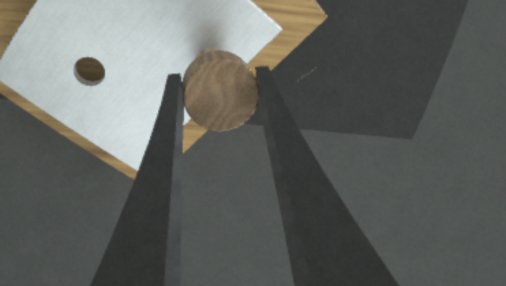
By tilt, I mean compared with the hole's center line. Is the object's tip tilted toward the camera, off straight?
No.
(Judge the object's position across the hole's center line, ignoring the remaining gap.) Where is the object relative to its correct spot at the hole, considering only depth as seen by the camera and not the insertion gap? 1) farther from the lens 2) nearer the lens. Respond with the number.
2
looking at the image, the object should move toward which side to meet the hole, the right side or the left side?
the left side
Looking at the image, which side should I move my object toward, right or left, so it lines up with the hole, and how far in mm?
Left, 45 mm
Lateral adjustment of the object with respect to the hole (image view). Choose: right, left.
Left
